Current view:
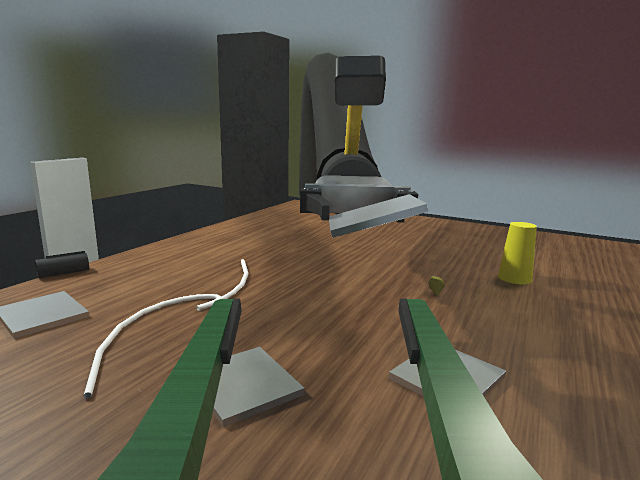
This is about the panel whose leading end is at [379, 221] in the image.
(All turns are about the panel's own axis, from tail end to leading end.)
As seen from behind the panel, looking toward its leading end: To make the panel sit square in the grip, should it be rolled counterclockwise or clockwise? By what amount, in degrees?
Counterclockwise, 17°
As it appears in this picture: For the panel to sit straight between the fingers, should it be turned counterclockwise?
No
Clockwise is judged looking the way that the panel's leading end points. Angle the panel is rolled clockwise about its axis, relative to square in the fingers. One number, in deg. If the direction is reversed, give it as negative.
17
